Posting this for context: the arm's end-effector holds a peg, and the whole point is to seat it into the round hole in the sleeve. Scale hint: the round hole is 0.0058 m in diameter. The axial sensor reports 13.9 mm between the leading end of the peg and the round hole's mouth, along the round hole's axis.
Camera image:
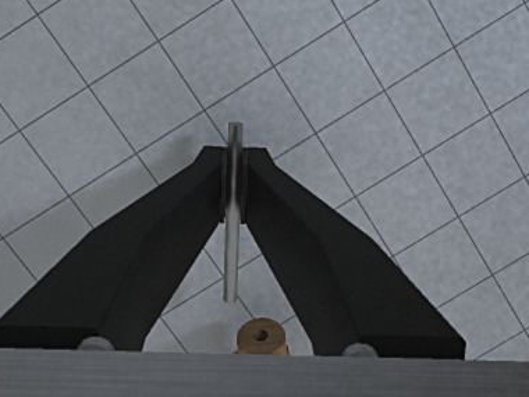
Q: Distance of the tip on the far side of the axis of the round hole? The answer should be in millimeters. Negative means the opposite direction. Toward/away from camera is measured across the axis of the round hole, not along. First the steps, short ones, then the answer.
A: Tip at [230, 298], round hole at [260, 335]
Gap along the axis ≈ 13.9 mm
Pushed straight in, it lands at [233, 330]
Its miss has a component of 9.2 px further from the camera
Scale that way ≈ 1.98 px/mm
Offset = 9.2 / 1.98 = 4.6 mm
So: 4.6
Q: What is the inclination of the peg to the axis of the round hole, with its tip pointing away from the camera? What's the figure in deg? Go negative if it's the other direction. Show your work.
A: Tip at [230, 298]
50 mm back along its center line: [234, 175]
If it were straight, that would be at [216, 177]
The difference has a component of 1.1 px further from the camera
At about 1.04 px/mm, that's 1.1 / 1.04 = 1.1 mm
Its tail end leans asin(1.1 / 50) = 1° that way, so its tip points nearer to the camera
So: -1
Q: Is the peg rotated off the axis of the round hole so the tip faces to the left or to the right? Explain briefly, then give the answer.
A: Tip at [230, 298]
50 mm back along its center line: [234, 175]
If it were straight, that would be at [216, 177]
The difference has a component of 17.4 px to the right
At about 2.66 px/mm, that's 17.4 / 2.66 = 6.5 mm
Its tail end leans asin(6.5 / 50) = 7° that way, so its tip points to the left
So: left
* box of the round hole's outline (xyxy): [253, 329, 268, 341]
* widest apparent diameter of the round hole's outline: 15 px
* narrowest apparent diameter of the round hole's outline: 12 px
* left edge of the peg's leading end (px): [223, 298]
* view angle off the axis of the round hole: 49°
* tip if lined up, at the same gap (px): [257, 303]
